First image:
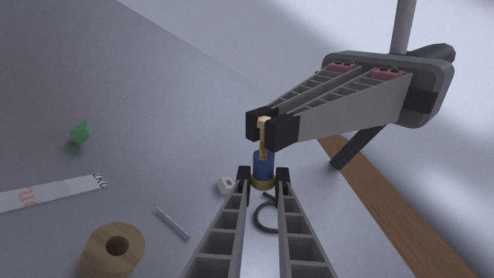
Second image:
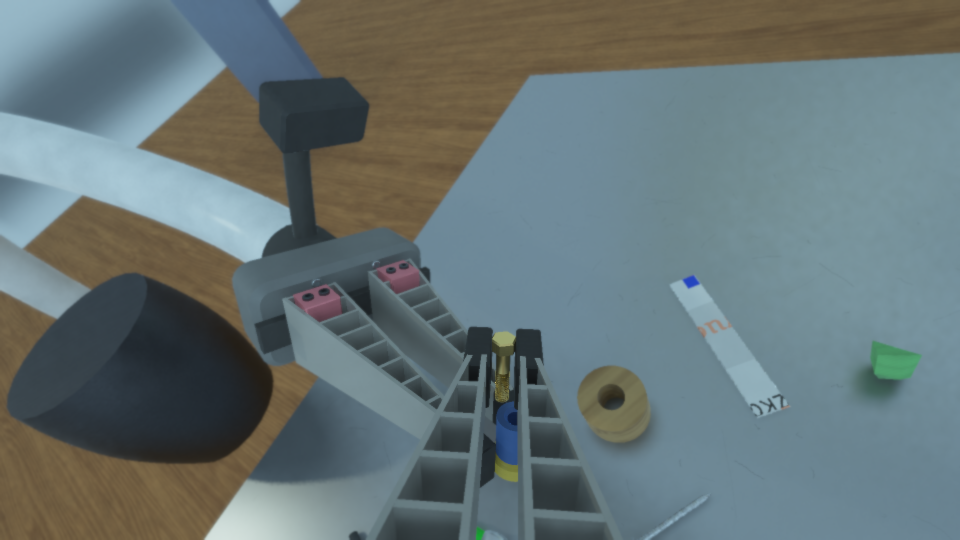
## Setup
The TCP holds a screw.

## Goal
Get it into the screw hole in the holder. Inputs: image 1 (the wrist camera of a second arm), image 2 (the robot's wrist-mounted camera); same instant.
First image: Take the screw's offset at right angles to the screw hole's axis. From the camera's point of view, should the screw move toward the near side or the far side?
Toward the far side.
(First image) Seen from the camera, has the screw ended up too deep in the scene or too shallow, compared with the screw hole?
Too shallow
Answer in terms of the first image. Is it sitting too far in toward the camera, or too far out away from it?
Too far in toward the camera
